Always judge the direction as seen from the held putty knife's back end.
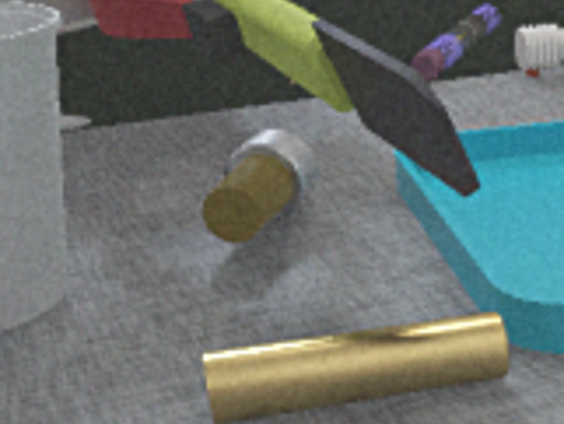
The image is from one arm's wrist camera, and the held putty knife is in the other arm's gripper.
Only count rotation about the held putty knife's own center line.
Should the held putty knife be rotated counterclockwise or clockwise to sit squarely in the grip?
Counterclockwise
